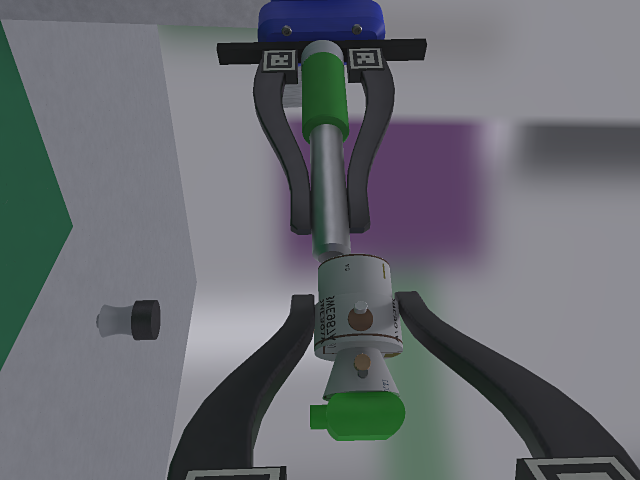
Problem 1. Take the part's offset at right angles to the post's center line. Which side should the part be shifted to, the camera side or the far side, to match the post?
The camera side, 2.1 mm.

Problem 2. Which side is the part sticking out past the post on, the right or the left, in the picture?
right

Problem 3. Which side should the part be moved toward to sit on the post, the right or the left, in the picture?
left

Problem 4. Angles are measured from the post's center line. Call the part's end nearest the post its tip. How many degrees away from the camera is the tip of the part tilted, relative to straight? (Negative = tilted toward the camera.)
-6°
